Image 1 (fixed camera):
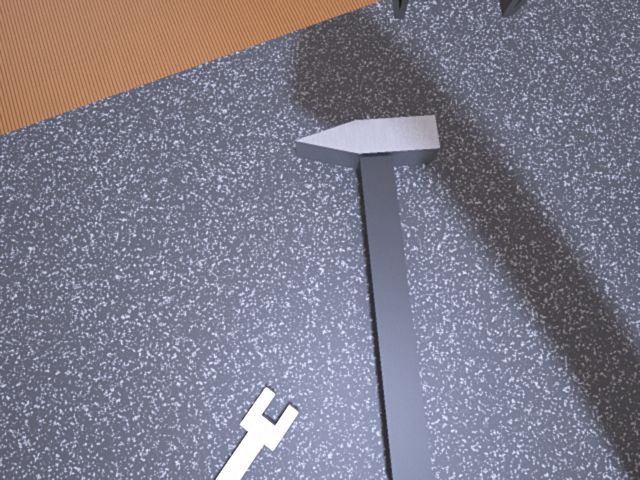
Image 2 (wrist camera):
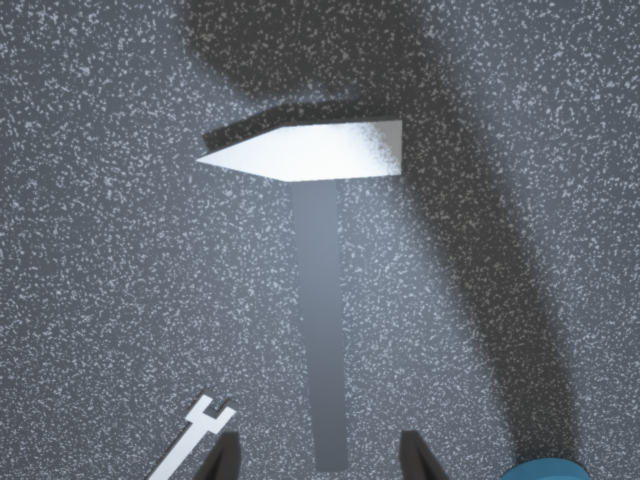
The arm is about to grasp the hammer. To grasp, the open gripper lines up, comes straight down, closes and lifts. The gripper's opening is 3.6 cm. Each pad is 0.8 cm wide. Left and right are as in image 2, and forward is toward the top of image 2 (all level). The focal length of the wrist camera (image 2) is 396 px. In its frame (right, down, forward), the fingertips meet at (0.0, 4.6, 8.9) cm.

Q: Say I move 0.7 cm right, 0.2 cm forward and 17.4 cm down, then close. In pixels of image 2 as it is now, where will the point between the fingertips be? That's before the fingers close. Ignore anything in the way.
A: (329, 206)

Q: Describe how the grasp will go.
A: A finger hits the hammer on the way in.

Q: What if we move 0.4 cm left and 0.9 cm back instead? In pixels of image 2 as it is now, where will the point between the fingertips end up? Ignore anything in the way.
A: (301, 472)

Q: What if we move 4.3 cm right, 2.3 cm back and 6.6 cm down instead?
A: (426, 345)

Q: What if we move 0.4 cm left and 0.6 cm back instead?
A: (304, 462)

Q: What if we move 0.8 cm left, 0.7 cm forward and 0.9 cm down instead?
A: (287, 390)
